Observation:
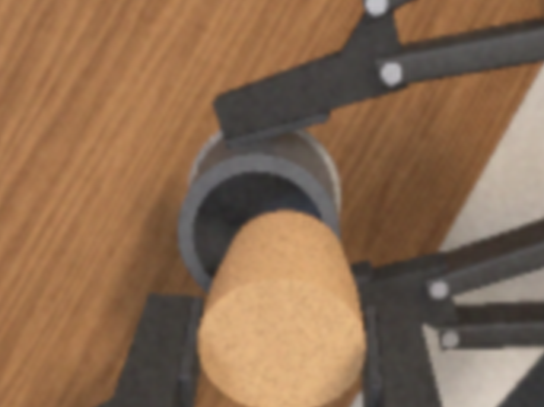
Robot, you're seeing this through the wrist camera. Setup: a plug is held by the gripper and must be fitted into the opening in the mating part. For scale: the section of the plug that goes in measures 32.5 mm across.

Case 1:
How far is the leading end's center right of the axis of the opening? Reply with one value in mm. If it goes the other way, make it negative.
7

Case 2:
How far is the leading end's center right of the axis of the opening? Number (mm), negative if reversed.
7

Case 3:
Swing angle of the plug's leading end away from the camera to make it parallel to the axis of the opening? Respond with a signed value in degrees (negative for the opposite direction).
12
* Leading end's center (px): [286, 264]
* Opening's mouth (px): [258, 238]
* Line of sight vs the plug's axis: 32°
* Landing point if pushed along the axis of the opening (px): [287, 242]
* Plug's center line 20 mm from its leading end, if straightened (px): [285, 296]
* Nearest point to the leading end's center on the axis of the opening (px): [255, 259]
